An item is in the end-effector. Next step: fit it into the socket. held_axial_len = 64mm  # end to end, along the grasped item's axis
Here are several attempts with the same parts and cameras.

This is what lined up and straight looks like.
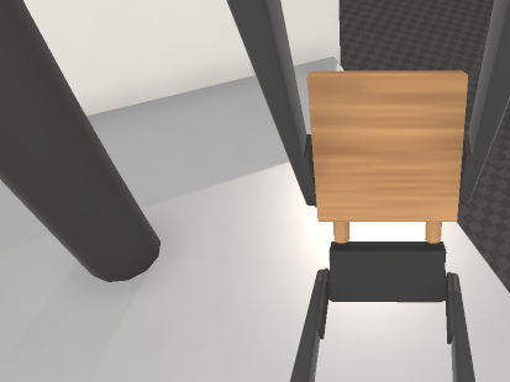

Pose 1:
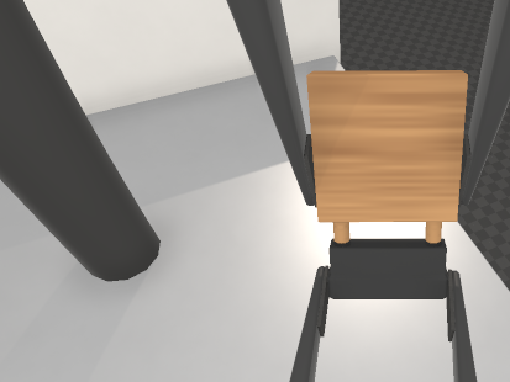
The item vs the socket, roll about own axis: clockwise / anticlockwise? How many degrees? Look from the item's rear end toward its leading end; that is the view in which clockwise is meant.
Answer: 0°
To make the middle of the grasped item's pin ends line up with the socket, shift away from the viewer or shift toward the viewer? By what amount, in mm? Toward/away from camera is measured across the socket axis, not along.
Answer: 0.3 mm toward
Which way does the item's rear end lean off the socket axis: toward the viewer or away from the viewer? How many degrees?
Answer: 0°
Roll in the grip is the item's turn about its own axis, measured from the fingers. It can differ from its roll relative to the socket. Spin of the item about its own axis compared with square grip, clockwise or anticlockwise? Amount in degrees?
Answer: 0°
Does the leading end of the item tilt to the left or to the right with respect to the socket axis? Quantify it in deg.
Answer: 0°
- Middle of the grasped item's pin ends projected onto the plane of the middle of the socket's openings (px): [387, 243]

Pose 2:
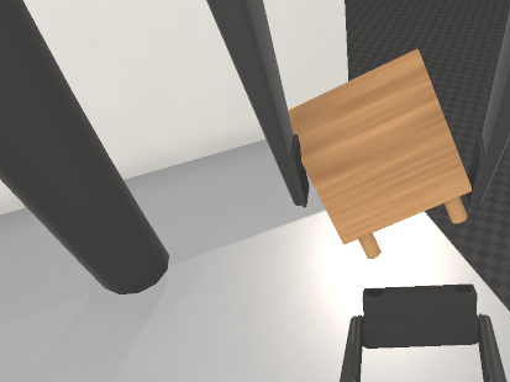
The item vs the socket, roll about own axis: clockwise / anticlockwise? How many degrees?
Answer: 0°
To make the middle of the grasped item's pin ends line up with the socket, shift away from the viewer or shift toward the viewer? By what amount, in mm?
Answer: 0.4 mm away
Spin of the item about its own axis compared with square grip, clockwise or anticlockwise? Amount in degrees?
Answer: 0°
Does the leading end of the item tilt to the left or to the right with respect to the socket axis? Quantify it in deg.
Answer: 21° right
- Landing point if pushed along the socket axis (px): [418, 291]

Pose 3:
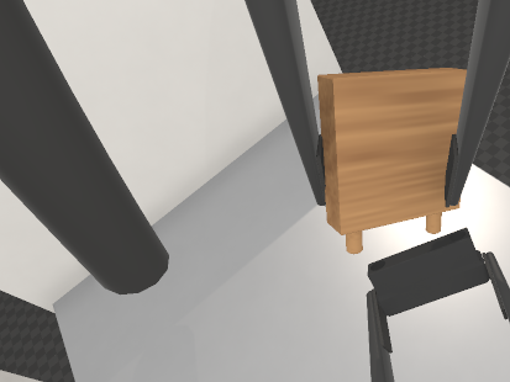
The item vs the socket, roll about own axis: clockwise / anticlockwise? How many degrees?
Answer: 30° anticlockwise
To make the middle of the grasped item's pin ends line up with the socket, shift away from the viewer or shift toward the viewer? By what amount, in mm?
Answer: 7.1 mm away
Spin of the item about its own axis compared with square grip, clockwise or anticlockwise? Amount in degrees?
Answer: 30° anticlockwise
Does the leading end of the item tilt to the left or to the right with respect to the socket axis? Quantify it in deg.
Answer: 23° left
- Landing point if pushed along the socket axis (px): [406, 264]

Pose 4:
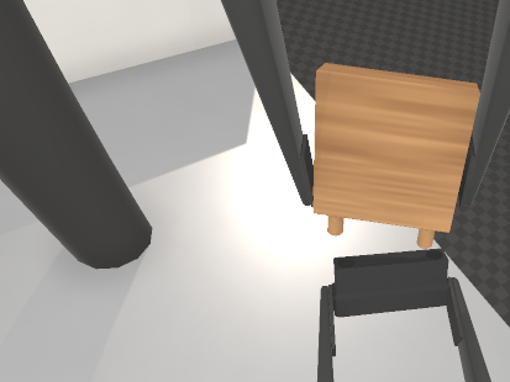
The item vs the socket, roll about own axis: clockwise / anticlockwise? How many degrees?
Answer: 16° clockwise
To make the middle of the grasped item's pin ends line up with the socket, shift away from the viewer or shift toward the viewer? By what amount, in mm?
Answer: 2.8 mm toward
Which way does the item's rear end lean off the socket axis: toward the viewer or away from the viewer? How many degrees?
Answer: 3° toward
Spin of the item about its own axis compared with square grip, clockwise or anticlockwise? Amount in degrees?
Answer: 5° clockwise
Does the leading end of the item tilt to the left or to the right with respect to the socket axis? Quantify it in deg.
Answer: 6° left
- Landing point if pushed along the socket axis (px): [379, 254]

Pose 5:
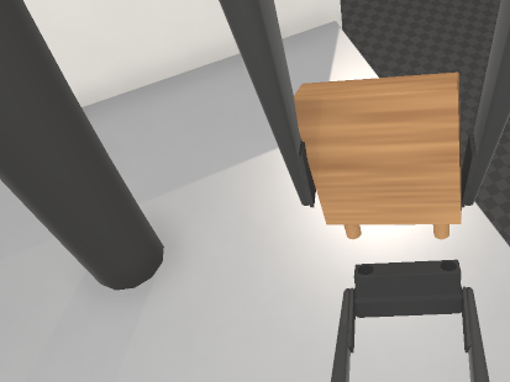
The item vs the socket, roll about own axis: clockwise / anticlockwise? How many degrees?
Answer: 9° clockwise
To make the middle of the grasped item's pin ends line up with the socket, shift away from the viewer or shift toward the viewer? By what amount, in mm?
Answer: 3.0 mm away
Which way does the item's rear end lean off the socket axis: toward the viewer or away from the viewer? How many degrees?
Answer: 9° toward
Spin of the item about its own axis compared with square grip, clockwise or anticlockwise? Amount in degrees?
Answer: 8° clockwise
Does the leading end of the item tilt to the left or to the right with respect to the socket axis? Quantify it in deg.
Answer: 4° right
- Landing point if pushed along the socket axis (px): [399, 272]

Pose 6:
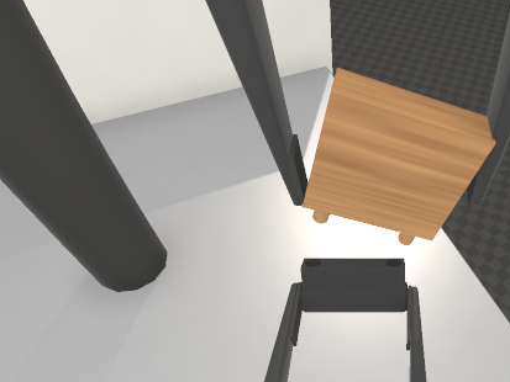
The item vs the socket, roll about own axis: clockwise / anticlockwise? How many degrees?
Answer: 0°
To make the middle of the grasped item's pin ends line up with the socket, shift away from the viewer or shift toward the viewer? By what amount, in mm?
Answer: 8.4 mm away
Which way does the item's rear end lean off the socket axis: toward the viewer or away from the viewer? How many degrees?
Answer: 27° toward
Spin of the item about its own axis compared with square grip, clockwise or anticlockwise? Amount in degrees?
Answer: 4° clockwise
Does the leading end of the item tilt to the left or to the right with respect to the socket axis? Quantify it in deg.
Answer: 16° left
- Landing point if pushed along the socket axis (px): [364, 271]
